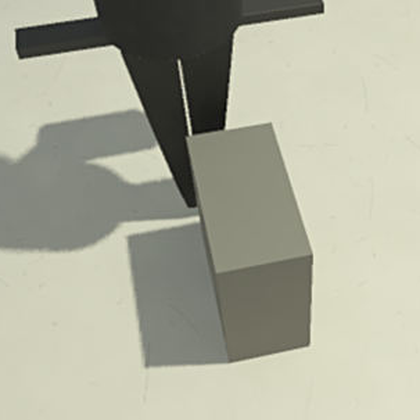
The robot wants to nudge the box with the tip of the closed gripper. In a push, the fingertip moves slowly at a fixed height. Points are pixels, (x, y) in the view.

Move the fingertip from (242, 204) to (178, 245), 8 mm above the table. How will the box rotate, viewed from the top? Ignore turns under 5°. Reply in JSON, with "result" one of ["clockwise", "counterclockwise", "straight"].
{"result": "counterclockwise"}
